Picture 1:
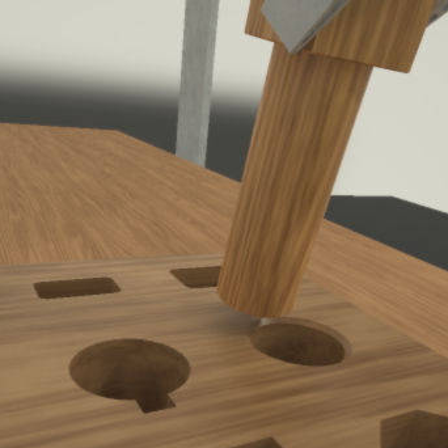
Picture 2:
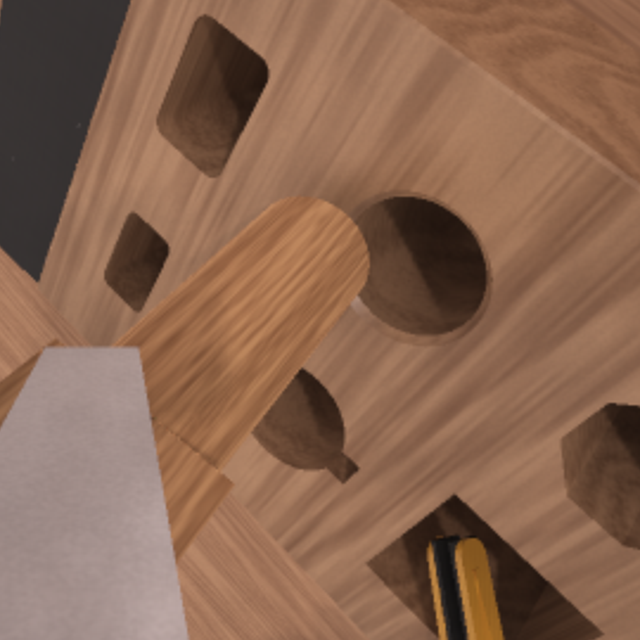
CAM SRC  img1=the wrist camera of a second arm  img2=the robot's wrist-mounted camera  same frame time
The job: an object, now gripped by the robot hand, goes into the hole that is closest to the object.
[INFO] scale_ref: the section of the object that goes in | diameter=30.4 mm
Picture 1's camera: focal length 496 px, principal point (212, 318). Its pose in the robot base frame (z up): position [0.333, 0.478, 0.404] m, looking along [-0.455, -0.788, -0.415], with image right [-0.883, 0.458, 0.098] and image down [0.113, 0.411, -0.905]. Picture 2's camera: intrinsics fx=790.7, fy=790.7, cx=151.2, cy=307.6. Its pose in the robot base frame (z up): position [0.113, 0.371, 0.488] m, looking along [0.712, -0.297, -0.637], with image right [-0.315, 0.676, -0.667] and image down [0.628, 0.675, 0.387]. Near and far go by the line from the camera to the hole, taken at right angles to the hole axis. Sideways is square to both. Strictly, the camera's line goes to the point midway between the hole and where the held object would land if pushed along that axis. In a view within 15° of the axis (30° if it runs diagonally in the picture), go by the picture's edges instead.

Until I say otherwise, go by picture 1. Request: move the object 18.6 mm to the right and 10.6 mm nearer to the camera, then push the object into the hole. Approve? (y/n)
No. Tilt the object's rear end 7° to the left and 6° further from the camera, pivoting on its leading end. Then make that move, and guide it straight in.

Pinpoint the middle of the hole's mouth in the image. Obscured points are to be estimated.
(298, 338)

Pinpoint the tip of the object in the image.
(255, 296)

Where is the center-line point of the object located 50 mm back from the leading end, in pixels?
(291, 168)

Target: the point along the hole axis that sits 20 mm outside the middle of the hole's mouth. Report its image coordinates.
(307, 288)

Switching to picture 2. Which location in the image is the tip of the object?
(308, 254)

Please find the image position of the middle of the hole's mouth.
(408, 271)

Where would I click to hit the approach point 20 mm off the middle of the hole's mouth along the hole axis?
(366, 303)

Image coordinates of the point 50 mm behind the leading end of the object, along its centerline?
(209, 360)

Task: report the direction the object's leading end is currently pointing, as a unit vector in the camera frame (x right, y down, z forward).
[0.54, -0.47, 0.70]

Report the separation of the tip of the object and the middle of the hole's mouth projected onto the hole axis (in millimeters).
10.0 mm

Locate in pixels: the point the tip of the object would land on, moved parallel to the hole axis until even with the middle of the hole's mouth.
(330, 240)

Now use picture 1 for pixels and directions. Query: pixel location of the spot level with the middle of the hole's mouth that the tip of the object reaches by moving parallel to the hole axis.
(251, 319)

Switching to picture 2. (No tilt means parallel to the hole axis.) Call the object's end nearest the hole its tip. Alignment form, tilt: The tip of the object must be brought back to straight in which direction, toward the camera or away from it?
The tip must be brought back 4° toward the camera.

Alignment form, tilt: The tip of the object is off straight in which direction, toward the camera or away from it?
The tip is off straight by 4° away from the camera.

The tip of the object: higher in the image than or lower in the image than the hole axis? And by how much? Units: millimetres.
Higher, 17.0 mm
